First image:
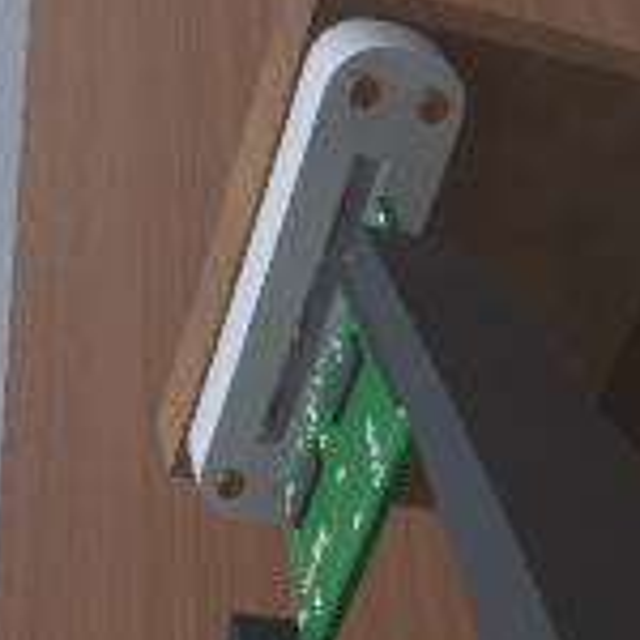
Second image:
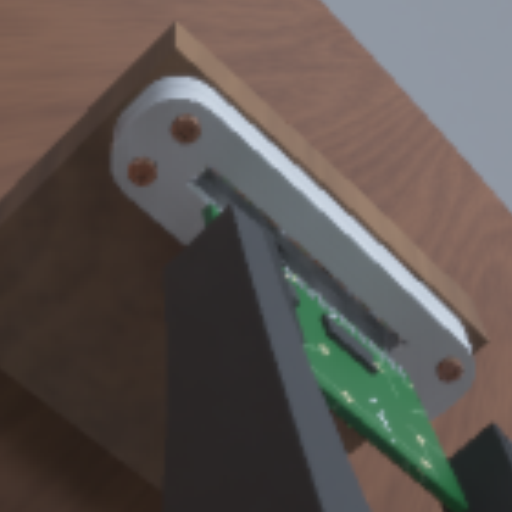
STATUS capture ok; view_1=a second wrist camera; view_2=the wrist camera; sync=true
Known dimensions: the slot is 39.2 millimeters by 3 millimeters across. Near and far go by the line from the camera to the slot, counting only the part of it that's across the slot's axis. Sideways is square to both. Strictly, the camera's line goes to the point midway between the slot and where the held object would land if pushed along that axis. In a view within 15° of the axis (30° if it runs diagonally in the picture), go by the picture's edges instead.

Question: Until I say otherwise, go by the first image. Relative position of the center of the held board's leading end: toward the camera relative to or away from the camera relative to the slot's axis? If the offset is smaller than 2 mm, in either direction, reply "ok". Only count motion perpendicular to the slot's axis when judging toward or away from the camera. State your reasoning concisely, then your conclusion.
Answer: The first image: leading end at (333, 343), slot at (319, 311)
The second image: leading end at (308, 294), slot at (302, 267)
Let g be the gap along the axis, d the offset away from the first image's camera, and s the offset to the right in the first image
s ≈ 0.1 mm
In the first image it looks 3.9 mm out along the axis: 0.55 g + 0.83 d = 3.9
In the second image it looks 3.6 mm out along the axis: 0.48 g - 0.3 d + 0.83 s = 3.6
Solving: g = 7.3 mm, d = -0.1 mm
So: ok

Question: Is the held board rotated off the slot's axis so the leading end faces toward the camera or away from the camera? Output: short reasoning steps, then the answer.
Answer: If it were straight, the held board would be seen about 35° from end-on
It's seen about 32° from end-on
Its tail end leans 35 - 32 = 3° toward the camera, so its leading end points away from the camera
So: away

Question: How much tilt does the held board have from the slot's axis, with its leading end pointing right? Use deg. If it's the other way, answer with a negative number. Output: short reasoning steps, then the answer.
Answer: Leading end at (333, 343)
30 mm back along its center line: (369, 507)
If it were straight, that would be at (397, 510)
The difference has a component of 25.5 px left
At about 10.39 px/mm, that's 25.5 / 10.39 = 2.5 mm
Its tail end leans asin(2.5 / 30) = 5° that way, so its leading end points right
So: 5

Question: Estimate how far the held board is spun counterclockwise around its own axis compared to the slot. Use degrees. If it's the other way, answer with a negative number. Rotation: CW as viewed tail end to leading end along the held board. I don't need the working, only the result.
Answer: 1

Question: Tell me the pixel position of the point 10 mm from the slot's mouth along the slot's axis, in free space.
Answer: (338, 358)

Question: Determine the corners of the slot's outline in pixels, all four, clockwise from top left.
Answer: (358, 159), (383, 164), (282, 447), (260, 444)

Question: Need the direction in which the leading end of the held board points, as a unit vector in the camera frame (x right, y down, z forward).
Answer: [0.07, -0.54, 0.84]

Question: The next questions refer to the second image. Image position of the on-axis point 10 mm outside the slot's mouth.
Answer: (309, 303)

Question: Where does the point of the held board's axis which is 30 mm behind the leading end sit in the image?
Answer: (351, 407)

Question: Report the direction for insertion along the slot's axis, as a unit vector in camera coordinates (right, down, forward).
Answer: [0.07, -0.49, 0.87]

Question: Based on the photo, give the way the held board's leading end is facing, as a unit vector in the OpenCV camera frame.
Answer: [0.01, -0.42, 0.91]

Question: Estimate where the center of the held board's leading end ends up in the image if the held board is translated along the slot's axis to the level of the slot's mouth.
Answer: (303, 268)

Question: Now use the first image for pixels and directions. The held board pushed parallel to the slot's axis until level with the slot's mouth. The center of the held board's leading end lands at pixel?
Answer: (319, 310)
